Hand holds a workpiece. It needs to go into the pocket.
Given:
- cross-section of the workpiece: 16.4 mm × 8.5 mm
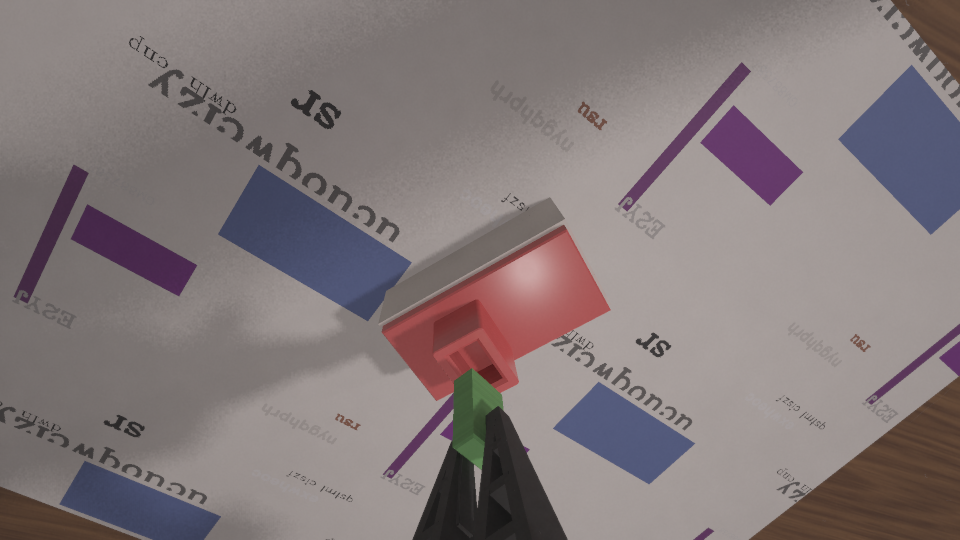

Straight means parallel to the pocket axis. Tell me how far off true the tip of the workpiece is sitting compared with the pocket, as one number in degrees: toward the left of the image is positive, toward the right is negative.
-2°
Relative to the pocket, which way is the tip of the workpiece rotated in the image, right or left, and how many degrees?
Right, 2 degrees
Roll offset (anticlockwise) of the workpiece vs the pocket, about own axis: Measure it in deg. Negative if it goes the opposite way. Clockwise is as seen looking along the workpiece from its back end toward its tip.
11
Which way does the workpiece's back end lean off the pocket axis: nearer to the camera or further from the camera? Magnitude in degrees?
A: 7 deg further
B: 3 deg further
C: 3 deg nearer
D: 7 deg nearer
B
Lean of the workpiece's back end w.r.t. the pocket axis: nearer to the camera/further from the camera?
Further
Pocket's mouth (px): (476, 369)
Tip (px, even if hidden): (478, 386)
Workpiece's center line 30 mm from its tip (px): (480, 451)
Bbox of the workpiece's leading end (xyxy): [457, 368, 498, 403]
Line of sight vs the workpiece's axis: 40 deg
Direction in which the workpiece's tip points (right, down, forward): [-0.03, -0.46, 0.89]
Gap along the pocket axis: 10.5 mm
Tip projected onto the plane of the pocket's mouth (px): (476, 369)
